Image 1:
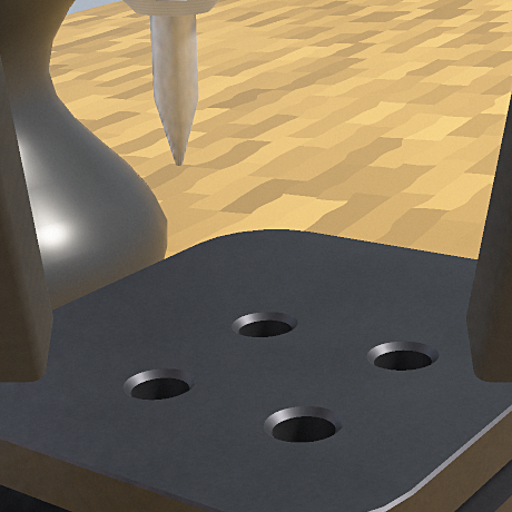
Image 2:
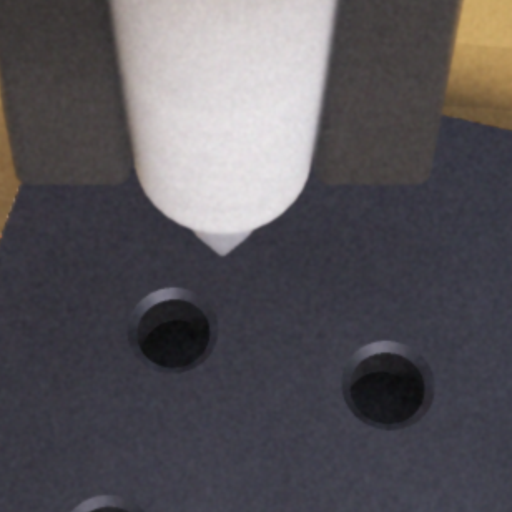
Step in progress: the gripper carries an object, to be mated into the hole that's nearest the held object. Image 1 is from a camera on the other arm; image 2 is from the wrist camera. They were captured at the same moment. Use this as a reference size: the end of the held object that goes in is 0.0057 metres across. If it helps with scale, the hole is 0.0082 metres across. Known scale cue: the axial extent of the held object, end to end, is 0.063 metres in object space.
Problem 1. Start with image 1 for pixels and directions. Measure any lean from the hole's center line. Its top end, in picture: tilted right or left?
right
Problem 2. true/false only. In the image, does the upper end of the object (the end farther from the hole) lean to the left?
false
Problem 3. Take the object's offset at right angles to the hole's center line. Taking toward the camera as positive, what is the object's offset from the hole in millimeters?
-4.0 mm
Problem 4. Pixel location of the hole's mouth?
(159, 383)
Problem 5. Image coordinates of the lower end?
(179, 164)
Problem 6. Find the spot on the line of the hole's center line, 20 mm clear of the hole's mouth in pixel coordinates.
(143, 246)
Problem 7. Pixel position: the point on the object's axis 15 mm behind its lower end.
(174, 46)
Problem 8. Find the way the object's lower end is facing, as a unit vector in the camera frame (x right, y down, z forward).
[0.01, 0.89, 0.45]
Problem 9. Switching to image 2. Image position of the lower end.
(222, 250)
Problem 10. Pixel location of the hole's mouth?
(172, 330)
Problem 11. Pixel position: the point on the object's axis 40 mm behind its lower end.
(222, 23)
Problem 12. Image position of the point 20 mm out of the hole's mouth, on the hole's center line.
(161, 259)
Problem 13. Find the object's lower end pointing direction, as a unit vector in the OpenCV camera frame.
[0.00, 0.37, 0.93]
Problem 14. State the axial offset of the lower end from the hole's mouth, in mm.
29.3 mm
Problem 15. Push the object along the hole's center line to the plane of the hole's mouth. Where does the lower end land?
(228, 357)
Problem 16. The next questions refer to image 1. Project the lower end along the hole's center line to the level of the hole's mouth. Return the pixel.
(198, 368)
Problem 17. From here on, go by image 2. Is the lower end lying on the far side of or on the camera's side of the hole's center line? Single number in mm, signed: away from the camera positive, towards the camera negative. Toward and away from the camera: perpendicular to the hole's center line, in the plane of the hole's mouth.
-3.9
